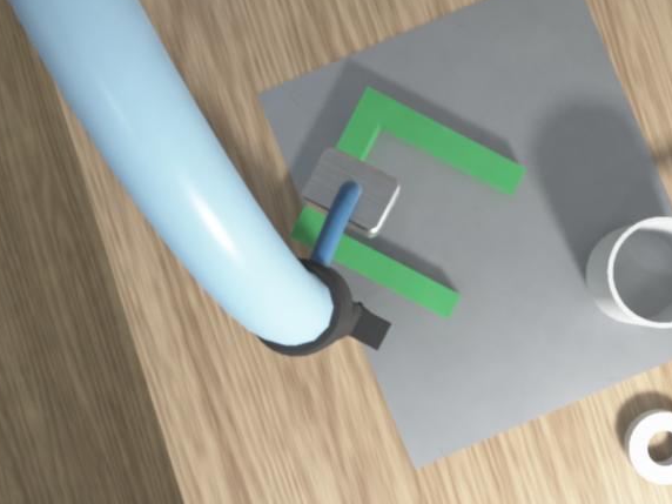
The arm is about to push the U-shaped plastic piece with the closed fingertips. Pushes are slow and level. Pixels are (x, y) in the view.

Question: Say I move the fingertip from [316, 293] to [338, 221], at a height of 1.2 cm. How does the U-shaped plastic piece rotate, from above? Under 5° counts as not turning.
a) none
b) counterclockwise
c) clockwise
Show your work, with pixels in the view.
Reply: In the view, it goes mostly up.
The center of mass is at [392, 195].
The push's line passes left of the center of mass.
Pushing up, left of the center of mass, turns it clockwise.
Answer: c
